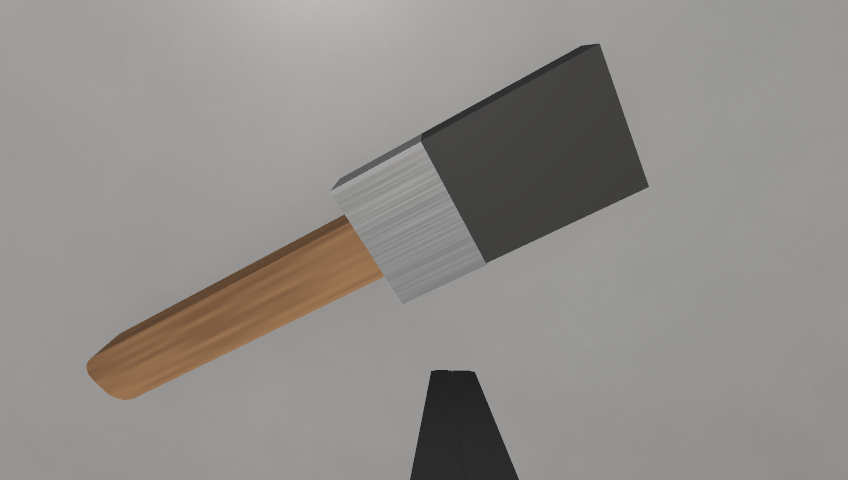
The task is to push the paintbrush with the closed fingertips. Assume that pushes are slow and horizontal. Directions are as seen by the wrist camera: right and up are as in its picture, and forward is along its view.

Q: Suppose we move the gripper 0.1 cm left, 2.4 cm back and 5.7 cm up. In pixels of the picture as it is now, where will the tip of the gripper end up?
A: (454, 188)

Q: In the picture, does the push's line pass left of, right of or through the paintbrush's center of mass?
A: Right of it

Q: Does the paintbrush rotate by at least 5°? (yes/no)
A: yes

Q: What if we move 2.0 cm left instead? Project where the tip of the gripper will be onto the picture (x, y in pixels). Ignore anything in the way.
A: (388, 375)

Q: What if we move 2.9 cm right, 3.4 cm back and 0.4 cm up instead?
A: (584, 405)
